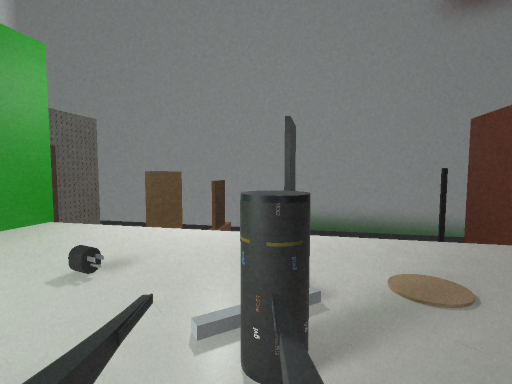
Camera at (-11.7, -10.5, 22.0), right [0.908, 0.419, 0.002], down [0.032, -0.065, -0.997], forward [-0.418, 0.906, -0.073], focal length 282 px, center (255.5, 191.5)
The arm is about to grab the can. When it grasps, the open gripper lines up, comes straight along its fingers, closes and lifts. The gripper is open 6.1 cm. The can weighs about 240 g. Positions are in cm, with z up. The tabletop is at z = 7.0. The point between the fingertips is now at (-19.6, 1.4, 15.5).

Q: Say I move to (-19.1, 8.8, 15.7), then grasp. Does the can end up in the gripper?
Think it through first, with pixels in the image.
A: Open fingertips: (232, 257) and (314, 257)
Their height above the table: 8.7 cm
Way in: clear.
The fingers overlap it by 1.9 cm from their tips.
Width at the pads: 4.9 cm
Once gripped, the pads press on it about 20° from head-on.
Weight: about 240 g
Center of mass: (274, 278)
The pads can hold that.
Answer: Yes.

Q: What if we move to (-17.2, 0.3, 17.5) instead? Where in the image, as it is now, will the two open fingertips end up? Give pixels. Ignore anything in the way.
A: (175, 273) and (314, 273)

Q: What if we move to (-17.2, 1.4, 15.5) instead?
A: (191, 307) and (318, 308)

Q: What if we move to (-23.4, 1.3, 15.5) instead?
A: (101, 286) and (208, 286)
